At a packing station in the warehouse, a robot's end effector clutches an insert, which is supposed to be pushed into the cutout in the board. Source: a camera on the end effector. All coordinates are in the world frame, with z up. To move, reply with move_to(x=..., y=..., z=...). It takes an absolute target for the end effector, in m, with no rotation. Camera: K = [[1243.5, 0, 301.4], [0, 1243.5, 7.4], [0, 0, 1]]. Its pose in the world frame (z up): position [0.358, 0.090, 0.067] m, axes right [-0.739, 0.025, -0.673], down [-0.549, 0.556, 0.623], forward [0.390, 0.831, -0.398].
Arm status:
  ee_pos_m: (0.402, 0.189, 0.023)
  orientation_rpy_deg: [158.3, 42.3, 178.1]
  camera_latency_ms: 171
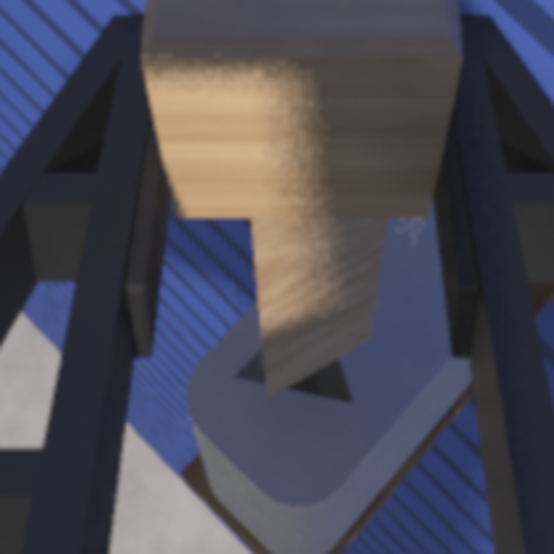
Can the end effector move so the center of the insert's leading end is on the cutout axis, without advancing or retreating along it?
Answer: move_to(x=0.402, y=0.189, z=0.023)
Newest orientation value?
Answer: [158.3, 42.3, 178.1]
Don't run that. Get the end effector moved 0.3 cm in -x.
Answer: move_to(x=0.399, y=0.189, z=0.023)
